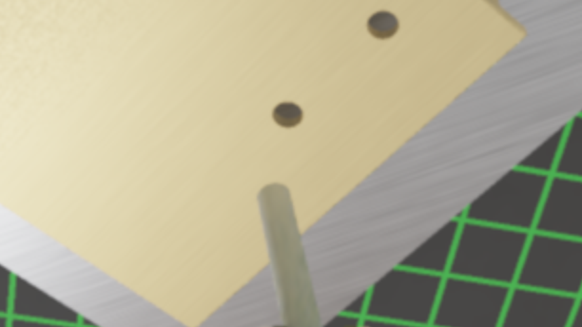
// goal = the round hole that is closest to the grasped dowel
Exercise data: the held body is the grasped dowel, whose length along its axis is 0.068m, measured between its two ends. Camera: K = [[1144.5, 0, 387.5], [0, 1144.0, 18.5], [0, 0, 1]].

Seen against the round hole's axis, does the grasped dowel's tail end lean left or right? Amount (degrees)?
right, 12°
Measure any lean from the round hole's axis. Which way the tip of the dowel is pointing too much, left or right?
It points too much to the left.
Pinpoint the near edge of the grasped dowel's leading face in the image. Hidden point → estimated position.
[275, 182]
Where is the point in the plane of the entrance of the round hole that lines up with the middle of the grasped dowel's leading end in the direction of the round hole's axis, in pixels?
[287, 79]
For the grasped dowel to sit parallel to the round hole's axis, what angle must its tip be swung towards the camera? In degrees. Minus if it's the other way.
-1
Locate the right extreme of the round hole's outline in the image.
[303, 116]
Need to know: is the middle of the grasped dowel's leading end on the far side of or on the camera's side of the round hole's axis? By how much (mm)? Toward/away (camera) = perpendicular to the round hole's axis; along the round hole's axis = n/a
camera's side, 7.4 mm
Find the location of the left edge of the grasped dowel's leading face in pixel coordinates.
[256, 196]
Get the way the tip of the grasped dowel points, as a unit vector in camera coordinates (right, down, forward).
[-0.22, -0.50, 0.83]
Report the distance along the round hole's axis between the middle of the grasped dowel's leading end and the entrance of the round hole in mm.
34.1 mm
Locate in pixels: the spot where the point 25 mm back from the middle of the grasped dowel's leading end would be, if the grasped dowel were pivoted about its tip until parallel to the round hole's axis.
[259, 311]
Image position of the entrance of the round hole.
[287, 114]
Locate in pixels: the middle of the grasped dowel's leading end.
[273, 196]
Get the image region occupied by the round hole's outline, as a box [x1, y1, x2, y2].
[271, 101, 303, 127]
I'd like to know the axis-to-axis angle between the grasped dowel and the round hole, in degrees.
12°
